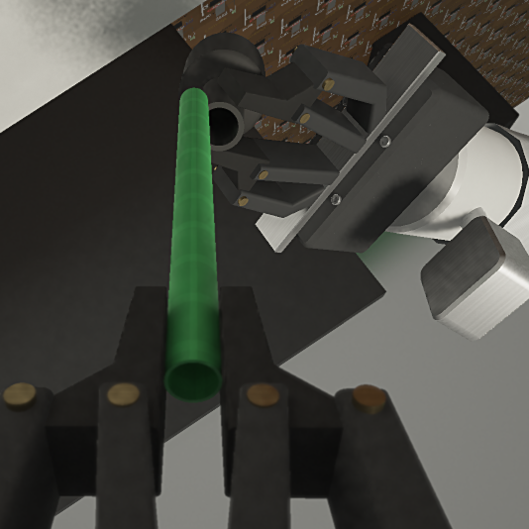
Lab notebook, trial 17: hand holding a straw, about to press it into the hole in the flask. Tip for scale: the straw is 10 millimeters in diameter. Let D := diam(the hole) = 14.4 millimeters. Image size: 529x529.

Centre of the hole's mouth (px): [219, 127]
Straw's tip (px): [193, 102]
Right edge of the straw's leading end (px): [207, 104]
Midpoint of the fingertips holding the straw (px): [193, 320]
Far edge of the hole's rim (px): [216, 145]
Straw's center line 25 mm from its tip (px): [193, 127]
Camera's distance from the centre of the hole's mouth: 24.9 cm
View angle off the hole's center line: 19.9°
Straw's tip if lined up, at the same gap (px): [218, 135]
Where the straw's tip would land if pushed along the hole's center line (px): [195, 95]

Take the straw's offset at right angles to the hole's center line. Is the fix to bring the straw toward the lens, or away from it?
Away from the lens, 10 mm.

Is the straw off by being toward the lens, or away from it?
Toward the lens, 10 mm.

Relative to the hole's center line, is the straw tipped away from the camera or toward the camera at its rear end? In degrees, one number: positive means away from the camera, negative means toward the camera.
-0.7

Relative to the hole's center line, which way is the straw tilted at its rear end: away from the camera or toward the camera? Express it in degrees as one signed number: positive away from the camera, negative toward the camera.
-0.7
